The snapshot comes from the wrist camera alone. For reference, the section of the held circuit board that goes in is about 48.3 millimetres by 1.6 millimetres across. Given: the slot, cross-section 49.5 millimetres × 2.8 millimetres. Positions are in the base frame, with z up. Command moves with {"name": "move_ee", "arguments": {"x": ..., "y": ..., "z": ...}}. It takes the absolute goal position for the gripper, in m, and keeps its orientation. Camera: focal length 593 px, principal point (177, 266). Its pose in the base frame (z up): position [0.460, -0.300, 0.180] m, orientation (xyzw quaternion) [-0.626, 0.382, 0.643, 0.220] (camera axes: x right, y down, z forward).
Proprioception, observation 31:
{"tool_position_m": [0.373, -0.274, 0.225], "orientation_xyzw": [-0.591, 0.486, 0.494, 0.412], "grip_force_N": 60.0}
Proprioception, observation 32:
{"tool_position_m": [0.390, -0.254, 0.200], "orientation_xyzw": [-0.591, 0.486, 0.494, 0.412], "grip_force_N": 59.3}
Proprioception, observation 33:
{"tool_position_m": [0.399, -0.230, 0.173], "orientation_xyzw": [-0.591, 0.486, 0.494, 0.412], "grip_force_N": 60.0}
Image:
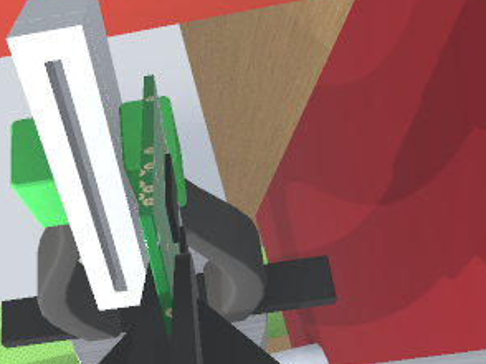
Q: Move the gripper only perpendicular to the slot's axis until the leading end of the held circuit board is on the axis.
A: {"name": "move_ee", "arguments": {"x": 0.403, "y": -0.228, "z": 0.187}}

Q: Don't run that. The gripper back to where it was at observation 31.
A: {"name": "move_ee", "arguments": {"x": 0.373, "y": -0.274, "z": 0.225}}

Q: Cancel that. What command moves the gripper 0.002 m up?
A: {"name": "move_ee", "arguments": {"x": 0.399, "y": -0.230, "z": 0.175}}

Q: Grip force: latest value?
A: 60.0 N
